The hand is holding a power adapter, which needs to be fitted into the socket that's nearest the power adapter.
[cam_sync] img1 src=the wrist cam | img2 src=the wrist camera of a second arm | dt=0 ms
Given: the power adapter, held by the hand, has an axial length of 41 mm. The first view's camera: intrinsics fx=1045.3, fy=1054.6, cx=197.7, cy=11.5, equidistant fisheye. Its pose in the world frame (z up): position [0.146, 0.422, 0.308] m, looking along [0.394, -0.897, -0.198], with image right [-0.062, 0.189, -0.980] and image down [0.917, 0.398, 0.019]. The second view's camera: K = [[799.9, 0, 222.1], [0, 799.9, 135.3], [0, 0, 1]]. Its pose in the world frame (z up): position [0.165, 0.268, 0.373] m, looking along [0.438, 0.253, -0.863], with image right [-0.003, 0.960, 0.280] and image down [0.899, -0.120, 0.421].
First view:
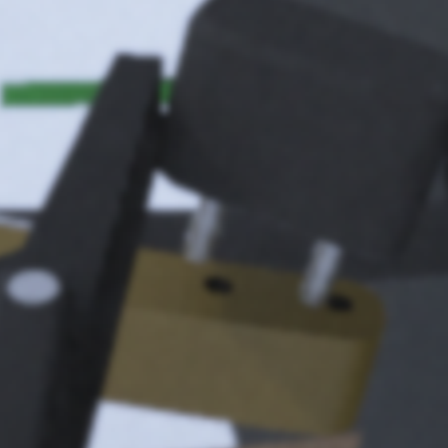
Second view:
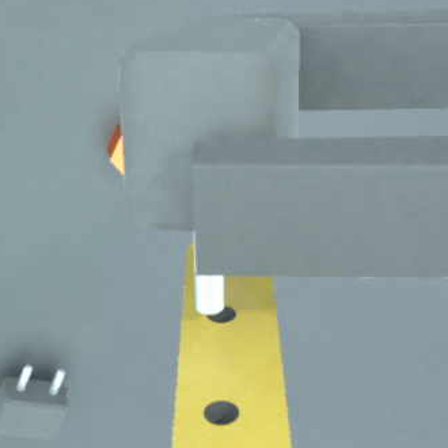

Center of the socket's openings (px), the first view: [278, 294]
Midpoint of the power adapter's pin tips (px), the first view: [254, 277]
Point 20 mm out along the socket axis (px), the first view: [301, 186]
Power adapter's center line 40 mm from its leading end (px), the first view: [332, 47]
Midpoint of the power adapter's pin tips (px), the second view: [221, 282]
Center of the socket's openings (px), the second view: [221, 281]
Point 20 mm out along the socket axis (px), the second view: [219, 175]
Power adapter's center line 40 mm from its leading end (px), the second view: [217, 41]
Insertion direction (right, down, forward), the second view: [0.02, 0.93, 0.38]
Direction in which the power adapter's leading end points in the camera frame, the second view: [0.02, 0.96, 0.27]
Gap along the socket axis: 2.6 mm
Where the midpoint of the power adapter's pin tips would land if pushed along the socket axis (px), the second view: [222, 295]
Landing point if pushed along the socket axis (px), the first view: [251, 290]
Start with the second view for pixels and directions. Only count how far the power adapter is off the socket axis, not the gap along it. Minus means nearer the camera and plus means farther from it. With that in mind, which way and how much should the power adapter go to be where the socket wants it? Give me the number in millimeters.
+4.2 mm
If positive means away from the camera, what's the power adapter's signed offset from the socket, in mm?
-4.2 mm
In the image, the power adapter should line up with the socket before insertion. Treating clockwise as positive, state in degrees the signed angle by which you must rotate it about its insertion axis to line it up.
-11°
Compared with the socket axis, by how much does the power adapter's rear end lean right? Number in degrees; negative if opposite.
0
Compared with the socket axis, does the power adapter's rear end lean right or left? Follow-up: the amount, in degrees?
0°
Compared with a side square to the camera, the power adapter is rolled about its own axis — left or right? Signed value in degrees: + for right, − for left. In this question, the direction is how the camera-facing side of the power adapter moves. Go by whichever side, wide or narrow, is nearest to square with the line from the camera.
-12
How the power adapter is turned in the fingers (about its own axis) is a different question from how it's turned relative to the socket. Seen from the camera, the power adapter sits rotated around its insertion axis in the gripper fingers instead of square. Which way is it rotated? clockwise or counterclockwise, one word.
clockwise
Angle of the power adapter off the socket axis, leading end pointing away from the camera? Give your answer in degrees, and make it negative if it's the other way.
-6
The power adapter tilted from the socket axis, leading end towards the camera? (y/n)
Yes
